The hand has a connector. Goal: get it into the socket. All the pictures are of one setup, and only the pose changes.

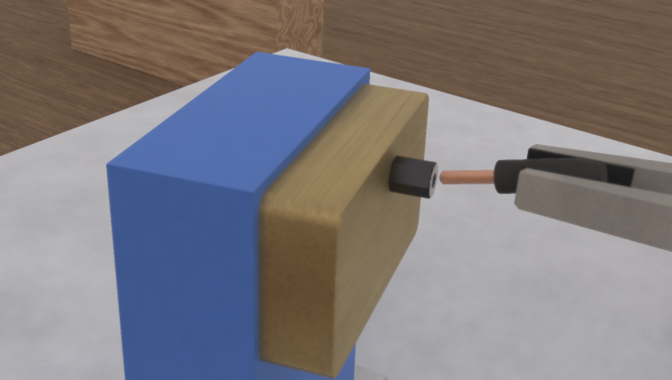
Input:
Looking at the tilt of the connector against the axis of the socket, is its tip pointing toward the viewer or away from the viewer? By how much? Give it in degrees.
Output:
away, 16°

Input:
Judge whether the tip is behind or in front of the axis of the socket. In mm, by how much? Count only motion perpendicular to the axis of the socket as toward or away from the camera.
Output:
behind, 2.9 mm

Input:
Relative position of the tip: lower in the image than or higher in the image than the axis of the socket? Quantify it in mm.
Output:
higher, 1.3 mm
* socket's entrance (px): (433, 180)
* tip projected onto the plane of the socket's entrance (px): (436, 176)
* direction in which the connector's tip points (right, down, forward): [-0.85, 0.00, 0.52]

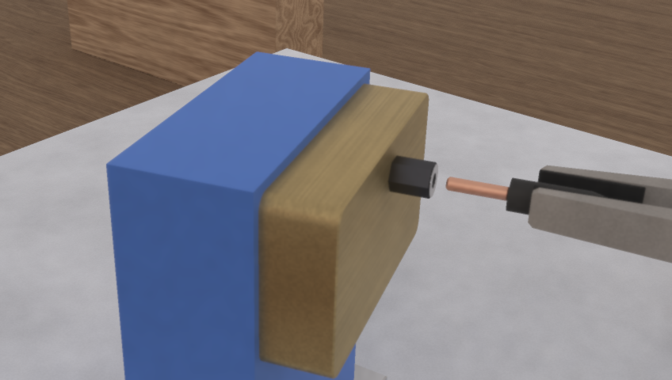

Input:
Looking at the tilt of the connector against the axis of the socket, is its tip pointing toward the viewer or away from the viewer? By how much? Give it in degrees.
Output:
0°

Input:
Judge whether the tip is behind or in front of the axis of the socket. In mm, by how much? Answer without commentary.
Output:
0.0 mm

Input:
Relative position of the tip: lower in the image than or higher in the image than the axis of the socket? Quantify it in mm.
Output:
0.0 mm
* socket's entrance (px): (433, 180)
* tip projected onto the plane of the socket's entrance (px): (433, 180)
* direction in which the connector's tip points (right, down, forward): [-0.95, -0.18, 0.27]

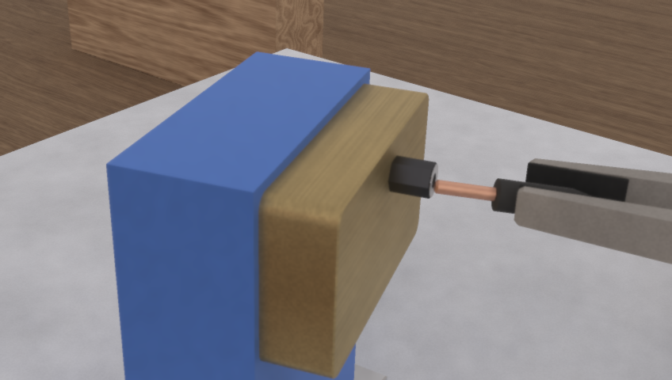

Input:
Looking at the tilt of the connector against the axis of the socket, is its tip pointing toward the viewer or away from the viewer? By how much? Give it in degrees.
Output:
toward, 22°

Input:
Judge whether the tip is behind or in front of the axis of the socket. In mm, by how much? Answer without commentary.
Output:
in front, 2.9 mm

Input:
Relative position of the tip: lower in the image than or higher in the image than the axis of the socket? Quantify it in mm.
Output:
lower, 1.5 mm
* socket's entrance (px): (433, 180)
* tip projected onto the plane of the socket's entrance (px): (431, 185)
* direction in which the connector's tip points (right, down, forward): [-0.99, -0.13, -0.10]

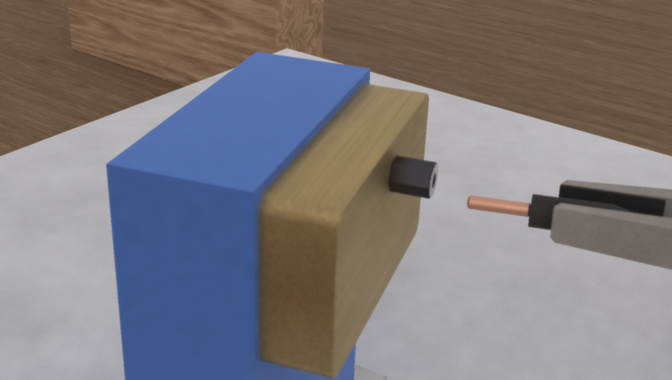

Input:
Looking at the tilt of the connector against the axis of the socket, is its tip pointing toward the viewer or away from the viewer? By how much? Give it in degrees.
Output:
toward, 1°

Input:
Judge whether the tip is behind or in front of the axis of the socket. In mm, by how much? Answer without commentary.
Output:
behind, 4.7 mm

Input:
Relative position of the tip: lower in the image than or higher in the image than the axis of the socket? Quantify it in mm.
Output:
lower, 4.2 mm
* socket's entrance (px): (433, 180)
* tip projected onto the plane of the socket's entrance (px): (434, 195)
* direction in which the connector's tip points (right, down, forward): [-0.96, -0.13, 0.26]
